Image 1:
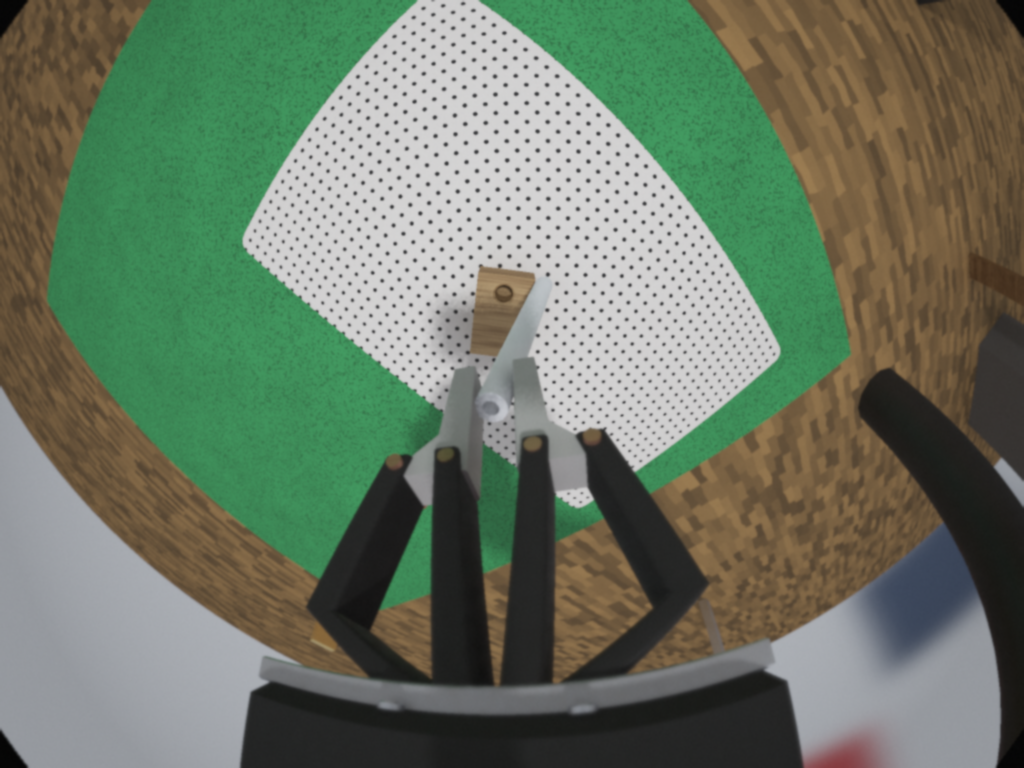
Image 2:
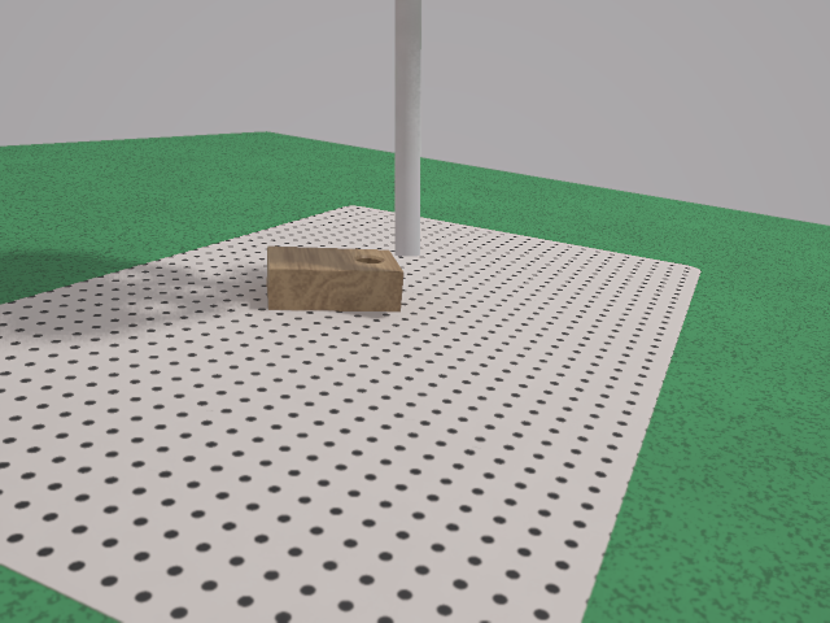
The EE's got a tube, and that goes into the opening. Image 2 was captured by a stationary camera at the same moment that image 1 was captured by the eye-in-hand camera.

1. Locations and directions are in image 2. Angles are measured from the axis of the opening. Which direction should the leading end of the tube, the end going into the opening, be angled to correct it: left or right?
left

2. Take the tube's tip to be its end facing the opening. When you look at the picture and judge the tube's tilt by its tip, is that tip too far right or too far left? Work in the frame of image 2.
The tip is too far right.

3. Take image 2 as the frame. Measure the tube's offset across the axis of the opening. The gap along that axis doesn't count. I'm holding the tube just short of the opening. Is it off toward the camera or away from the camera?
It's off toward the camera.

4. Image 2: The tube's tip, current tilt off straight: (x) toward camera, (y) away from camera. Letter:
x

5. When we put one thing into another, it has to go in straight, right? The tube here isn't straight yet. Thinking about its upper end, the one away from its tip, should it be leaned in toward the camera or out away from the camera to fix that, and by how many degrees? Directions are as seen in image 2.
In toward the camera, 9 degrees.

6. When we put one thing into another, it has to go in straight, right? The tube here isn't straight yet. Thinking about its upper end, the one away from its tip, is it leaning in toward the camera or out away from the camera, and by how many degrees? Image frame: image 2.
Out away from the camera, 9 degrees.

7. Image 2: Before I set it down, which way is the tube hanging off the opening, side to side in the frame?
Right
